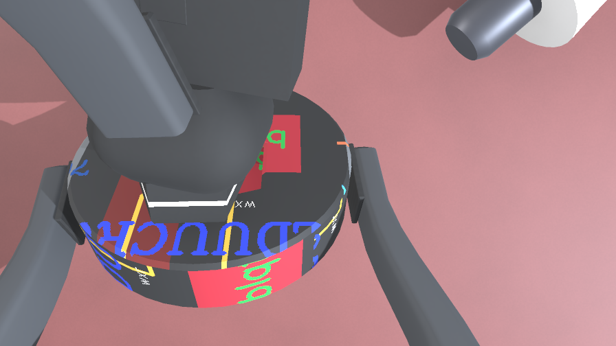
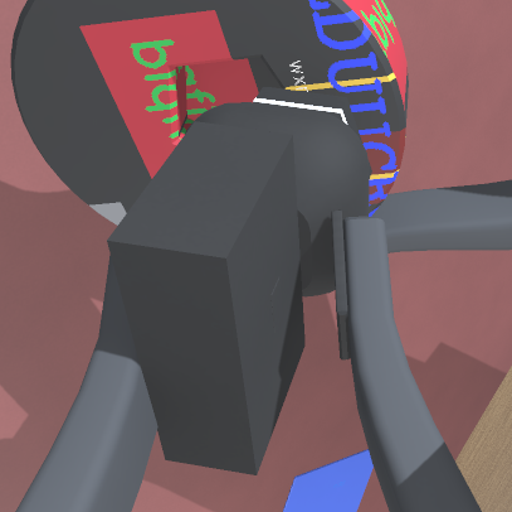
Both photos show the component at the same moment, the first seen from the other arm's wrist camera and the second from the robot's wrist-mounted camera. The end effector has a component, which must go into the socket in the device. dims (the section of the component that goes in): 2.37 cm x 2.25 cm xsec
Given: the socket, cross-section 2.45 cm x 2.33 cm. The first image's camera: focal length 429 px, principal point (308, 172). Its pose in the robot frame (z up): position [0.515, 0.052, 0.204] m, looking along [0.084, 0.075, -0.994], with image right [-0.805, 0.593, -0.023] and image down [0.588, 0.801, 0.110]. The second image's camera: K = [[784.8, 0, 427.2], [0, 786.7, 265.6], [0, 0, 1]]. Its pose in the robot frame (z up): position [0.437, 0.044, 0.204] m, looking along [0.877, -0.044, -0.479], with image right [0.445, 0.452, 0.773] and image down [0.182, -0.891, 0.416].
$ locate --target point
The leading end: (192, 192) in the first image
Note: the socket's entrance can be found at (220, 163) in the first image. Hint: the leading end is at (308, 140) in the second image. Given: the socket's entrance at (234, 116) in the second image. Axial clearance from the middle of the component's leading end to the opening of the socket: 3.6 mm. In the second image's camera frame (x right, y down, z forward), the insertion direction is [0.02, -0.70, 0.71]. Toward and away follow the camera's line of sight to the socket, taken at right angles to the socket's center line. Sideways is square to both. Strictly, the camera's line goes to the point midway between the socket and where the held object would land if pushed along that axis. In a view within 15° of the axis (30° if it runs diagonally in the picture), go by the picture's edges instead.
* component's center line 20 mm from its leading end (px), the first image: (187, 113)
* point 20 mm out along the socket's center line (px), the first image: (210, 96)
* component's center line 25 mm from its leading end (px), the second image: (266, 224)
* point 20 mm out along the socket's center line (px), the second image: (210, 186)
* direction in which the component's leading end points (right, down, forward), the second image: [0.15, -0.64, 0.75]
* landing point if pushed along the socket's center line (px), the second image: (311, 128)
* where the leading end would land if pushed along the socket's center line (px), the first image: (194, 203)

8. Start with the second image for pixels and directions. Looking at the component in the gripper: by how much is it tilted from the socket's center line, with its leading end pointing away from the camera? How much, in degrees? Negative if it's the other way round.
1.0

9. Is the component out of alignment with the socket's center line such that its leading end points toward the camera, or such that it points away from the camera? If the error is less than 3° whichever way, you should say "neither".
neither

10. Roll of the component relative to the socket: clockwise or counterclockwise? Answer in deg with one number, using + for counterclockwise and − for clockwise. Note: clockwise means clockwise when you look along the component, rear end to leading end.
-10.8

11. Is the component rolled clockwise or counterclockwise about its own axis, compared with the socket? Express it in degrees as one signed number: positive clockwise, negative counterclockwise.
10.8

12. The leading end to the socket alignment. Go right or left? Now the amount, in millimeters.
left, 13.6 mm

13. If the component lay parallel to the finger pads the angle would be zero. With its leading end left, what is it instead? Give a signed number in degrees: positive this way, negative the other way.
-15.3

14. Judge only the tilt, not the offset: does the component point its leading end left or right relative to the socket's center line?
right

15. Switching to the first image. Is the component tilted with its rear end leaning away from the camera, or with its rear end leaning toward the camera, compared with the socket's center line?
away

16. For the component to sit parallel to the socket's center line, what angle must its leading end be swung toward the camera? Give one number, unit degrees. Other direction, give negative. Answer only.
-5.5

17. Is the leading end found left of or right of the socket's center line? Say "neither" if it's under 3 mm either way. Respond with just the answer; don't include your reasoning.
left

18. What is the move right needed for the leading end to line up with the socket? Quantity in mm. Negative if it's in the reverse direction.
7.4
